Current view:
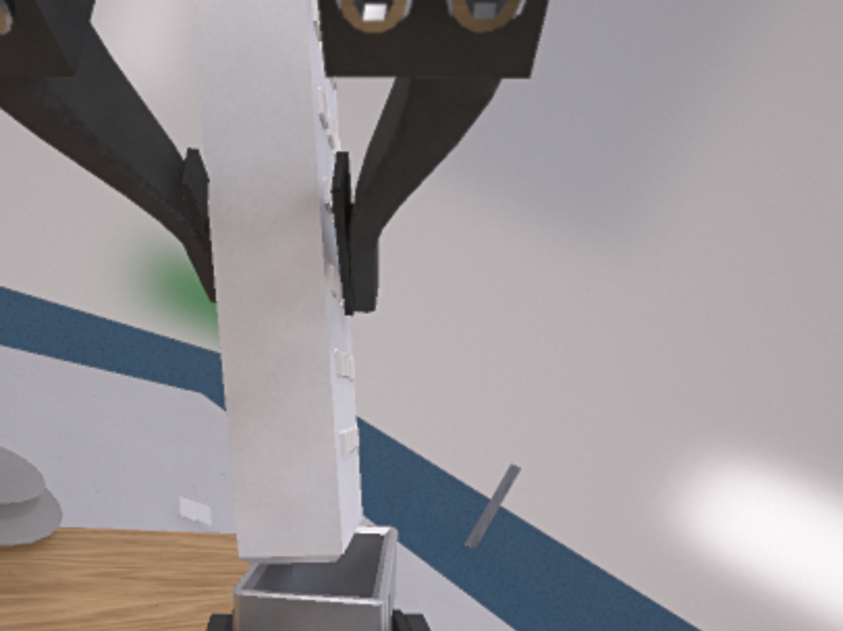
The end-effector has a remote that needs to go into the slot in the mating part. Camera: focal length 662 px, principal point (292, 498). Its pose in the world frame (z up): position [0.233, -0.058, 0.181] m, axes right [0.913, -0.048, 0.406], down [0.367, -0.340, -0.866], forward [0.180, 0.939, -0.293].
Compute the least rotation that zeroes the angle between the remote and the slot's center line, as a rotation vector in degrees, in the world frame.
[6, 4, 2]
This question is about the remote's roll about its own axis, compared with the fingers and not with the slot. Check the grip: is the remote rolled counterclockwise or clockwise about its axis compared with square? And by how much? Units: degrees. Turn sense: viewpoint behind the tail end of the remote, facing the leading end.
Clockwise, 1°
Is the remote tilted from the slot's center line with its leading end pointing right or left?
Right
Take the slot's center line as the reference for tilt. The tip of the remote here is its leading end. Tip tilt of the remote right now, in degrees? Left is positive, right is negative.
-4°
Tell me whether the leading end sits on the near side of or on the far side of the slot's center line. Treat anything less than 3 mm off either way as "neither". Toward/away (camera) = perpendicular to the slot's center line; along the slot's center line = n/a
neither
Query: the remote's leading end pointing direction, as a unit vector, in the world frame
[0.45, -0.22, -0.86]
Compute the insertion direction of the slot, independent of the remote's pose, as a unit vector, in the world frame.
[0.40, -0.10, -0.91]
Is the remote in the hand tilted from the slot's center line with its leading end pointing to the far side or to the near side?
Near side
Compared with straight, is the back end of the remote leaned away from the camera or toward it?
Away from the camera
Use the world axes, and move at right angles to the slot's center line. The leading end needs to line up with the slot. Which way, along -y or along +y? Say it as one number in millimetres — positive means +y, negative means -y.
0
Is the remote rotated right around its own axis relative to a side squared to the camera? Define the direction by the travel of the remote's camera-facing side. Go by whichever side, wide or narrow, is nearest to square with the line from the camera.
No
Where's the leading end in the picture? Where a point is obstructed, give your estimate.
(308, 543)
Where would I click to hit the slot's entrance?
(325, 554)
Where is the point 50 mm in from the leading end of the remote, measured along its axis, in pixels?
(286, 237)
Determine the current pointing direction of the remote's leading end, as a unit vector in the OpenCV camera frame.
[0.07, 0.99, 0.13]
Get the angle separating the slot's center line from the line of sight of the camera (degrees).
71°
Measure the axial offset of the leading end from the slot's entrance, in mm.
2 mm
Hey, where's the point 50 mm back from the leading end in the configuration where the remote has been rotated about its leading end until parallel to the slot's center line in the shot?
(309, 228)
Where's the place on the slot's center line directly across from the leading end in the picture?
(325, 542)
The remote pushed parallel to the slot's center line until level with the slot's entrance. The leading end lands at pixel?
(308, 555)
